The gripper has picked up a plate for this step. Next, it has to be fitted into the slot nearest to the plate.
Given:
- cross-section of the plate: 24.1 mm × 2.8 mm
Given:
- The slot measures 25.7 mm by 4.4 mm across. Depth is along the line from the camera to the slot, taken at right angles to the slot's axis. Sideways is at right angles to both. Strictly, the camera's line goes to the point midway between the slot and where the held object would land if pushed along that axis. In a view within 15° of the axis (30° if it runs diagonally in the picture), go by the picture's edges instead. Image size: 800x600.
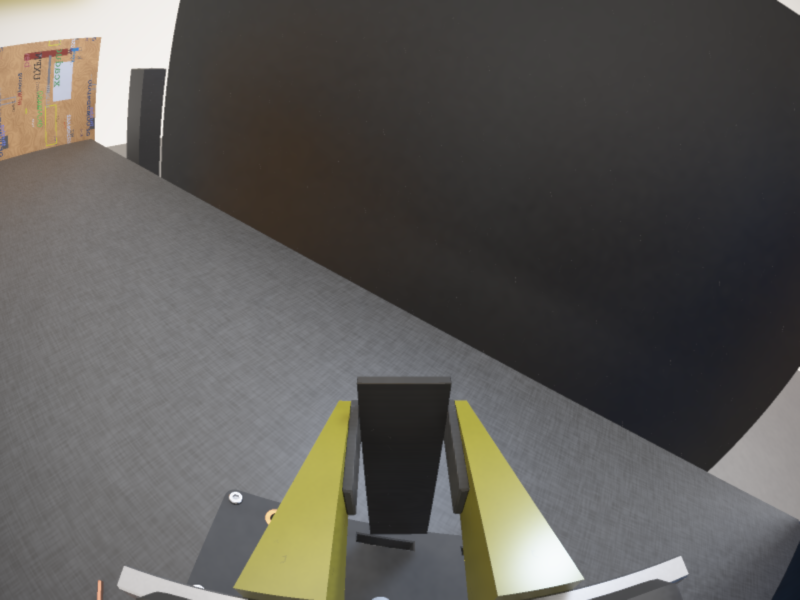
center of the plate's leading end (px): [398, 531]
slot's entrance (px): [385, 542]
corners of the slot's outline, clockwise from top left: [357, 533], [413, 542], [413, 550], [356, 541]
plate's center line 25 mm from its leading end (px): [399, 505]
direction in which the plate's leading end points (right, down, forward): [-0.02, 0.87, 0.50]
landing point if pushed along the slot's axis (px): [393, 541]
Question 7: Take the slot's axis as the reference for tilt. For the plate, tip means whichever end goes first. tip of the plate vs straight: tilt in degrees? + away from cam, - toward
+11°
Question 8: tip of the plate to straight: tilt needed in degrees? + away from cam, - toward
-11°
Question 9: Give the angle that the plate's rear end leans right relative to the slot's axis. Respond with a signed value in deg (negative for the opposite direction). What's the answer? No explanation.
-10
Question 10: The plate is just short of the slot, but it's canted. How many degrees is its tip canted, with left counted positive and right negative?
-10°
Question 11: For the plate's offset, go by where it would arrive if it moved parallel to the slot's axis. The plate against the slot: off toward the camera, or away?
away
